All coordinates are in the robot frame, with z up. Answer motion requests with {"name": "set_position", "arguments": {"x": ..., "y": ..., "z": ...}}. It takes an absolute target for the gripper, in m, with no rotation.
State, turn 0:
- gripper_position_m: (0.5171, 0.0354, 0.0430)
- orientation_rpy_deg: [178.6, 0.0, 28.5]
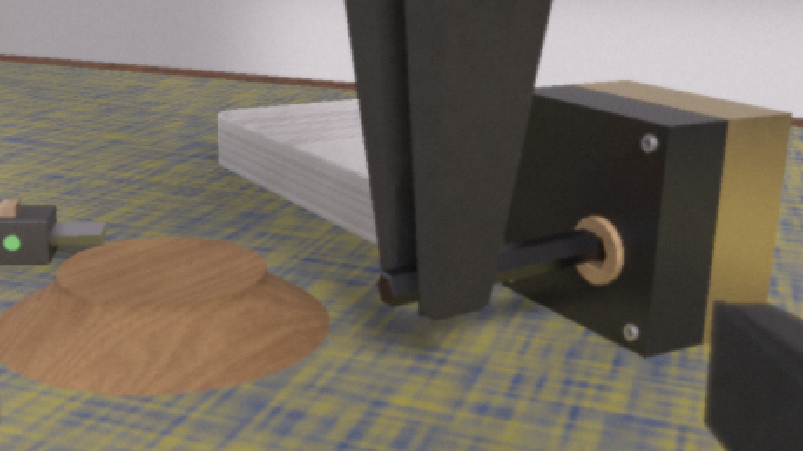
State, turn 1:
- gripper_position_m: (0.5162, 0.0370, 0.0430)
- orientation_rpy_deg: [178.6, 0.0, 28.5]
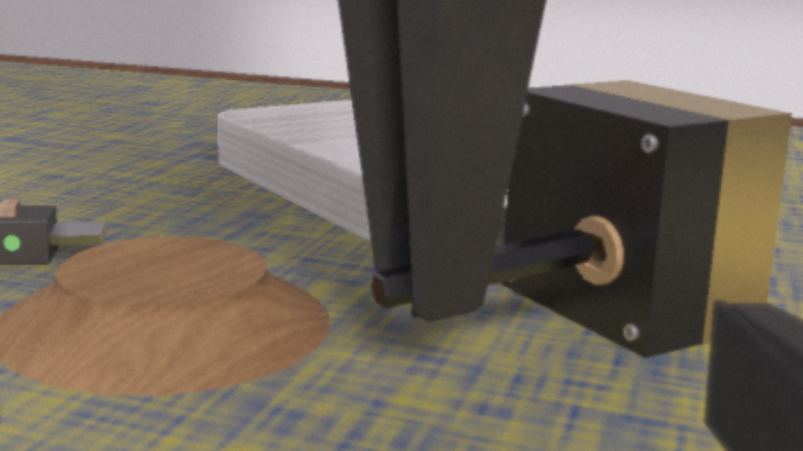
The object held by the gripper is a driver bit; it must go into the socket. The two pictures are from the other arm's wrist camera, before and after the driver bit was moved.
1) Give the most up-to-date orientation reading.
[178.6, 0.0, 28.5]
